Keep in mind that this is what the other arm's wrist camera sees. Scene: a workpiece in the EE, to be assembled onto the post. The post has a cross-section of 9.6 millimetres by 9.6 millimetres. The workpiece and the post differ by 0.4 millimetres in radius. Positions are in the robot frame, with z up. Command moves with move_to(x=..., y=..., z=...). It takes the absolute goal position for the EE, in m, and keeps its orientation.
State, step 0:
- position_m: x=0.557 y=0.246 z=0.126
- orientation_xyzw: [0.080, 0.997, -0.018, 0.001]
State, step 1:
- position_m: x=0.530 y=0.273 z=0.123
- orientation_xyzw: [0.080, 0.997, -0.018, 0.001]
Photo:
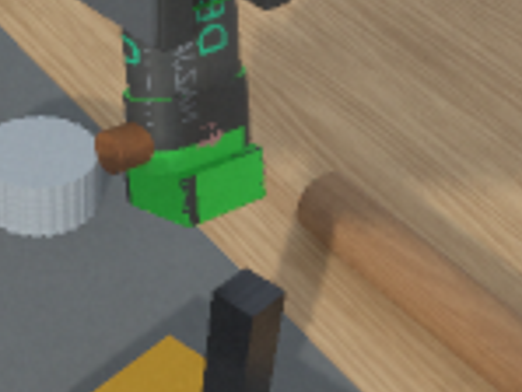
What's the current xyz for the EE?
x=0.530 y=0.273 z=0.123
